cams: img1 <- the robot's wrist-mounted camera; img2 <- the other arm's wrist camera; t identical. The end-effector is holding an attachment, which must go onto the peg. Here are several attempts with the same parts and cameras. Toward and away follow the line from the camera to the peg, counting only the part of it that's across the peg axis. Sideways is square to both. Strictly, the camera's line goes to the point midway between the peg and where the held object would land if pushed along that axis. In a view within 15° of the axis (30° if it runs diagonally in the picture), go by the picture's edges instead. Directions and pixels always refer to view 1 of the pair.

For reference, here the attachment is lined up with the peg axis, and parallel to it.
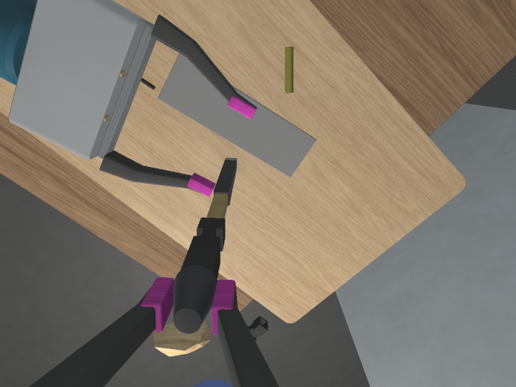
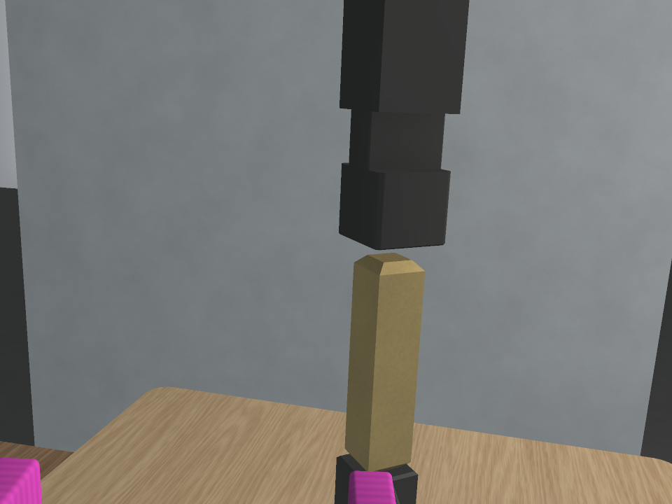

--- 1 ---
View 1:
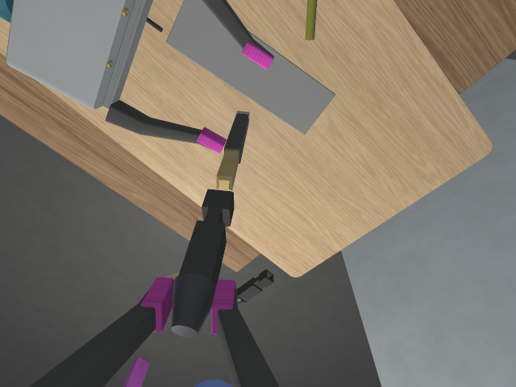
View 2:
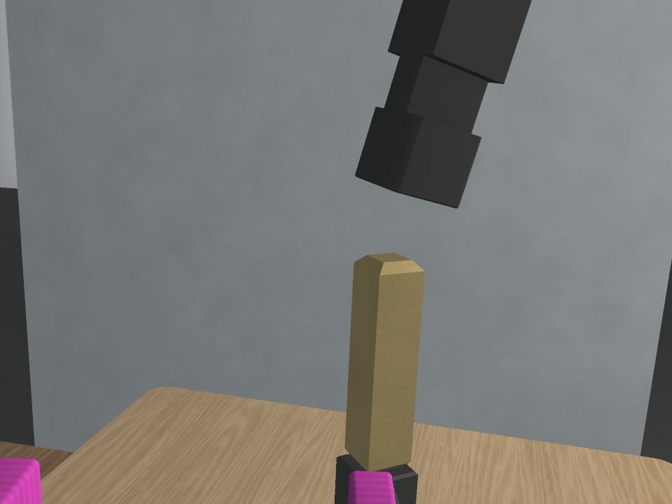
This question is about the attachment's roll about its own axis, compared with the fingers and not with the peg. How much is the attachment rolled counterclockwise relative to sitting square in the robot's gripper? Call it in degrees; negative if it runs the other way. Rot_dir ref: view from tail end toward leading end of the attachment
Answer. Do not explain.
1

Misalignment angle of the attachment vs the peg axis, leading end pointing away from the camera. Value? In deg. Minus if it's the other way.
-15

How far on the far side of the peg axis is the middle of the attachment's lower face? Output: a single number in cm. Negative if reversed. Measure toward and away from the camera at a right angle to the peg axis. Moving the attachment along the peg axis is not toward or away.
0.28

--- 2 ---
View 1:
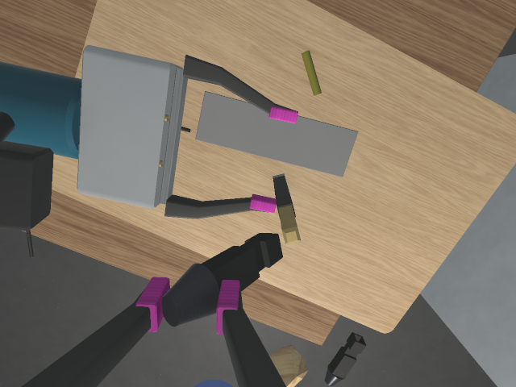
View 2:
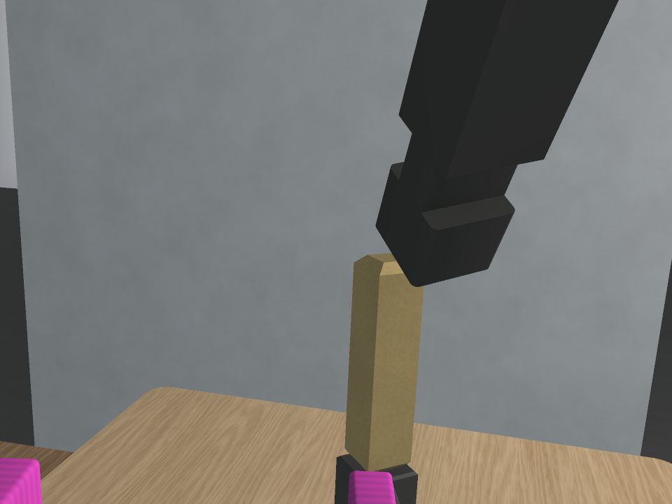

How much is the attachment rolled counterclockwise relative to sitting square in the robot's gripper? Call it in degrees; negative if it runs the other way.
17

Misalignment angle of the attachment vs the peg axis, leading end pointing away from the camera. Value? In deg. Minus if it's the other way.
6

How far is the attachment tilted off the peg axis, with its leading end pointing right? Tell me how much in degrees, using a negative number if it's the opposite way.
34

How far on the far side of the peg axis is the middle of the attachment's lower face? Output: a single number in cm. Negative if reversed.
0.16

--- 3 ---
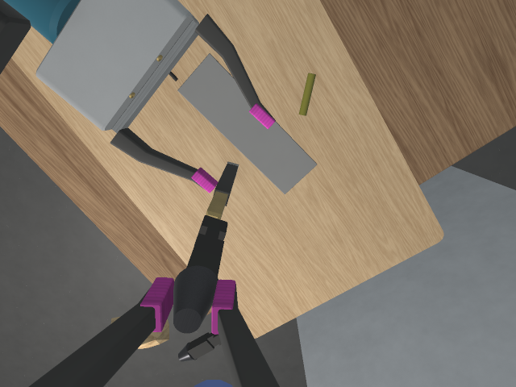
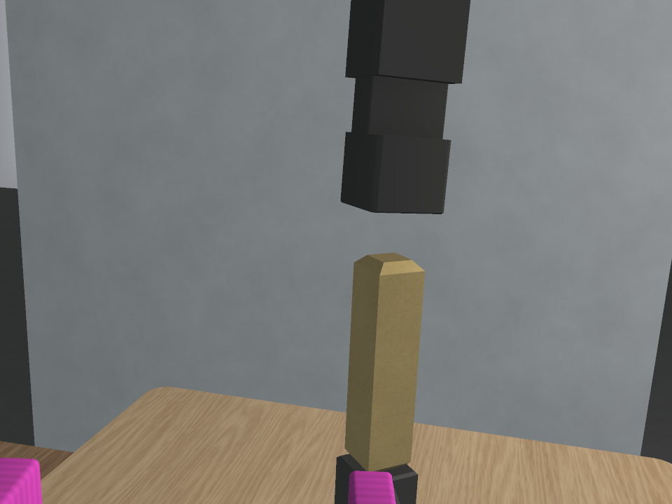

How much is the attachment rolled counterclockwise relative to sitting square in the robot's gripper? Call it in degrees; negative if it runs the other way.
-18

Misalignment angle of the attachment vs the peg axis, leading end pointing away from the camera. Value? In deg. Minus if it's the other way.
-3

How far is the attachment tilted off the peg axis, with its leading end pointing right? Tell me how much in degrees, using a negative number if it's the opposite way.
-2

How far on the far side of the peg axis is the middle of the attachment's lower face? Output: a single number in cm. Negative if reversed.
0.09
